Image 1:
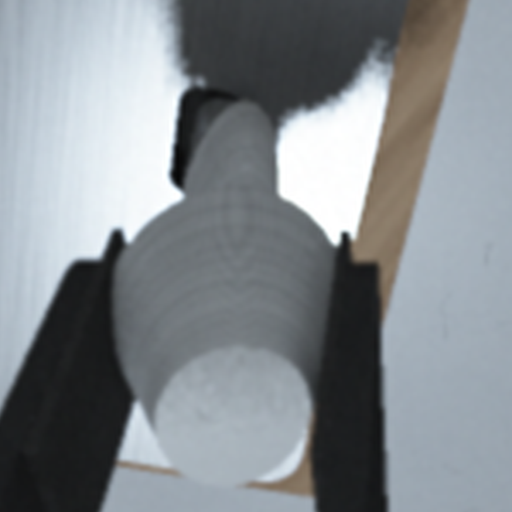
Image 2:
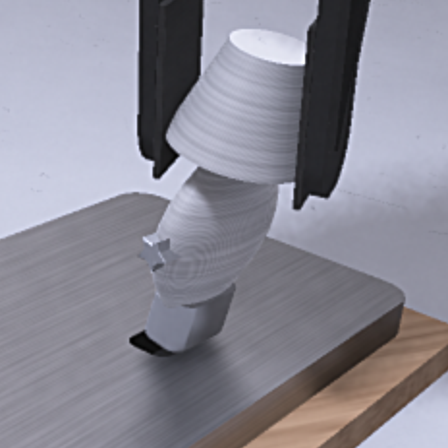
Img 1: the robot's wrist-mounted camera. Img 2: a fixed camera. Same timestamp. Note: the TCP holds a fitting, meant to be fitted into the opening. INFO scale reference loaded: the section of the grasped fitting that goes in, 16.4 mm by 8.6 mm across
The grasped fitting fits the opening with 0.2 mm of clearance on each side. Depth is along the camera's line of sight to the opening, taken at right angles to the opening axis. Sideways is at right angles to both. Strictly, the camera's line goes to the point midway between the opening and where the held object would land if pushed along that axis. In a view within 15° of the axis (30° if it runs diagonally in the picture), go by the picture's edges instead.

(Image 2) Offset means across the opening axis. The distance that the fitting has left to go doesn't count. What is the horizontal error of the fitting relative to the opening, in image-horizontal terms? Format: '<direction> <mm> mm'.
right 2 mm

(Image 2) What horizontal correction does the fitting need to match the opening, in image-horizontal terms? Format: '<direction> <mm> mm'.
left 2 mm

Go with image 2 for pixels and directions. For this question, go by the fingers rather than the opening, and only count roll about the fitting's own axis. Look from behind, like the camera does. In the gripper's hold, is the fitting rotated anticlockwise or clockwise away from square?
It's rotated clockwise by 16 degrees.

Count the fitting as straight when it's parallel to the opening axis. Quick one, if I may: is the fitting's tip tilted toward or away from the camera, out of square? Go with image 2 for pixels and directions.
Away

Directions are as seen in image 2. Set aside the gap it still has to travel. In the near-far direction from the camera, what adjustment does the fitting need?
Move it farther from the camera.

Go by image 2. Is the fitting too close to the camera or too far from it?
Too close

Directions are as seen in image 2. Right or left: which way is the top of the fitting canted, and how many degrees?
Right, 8 degrees
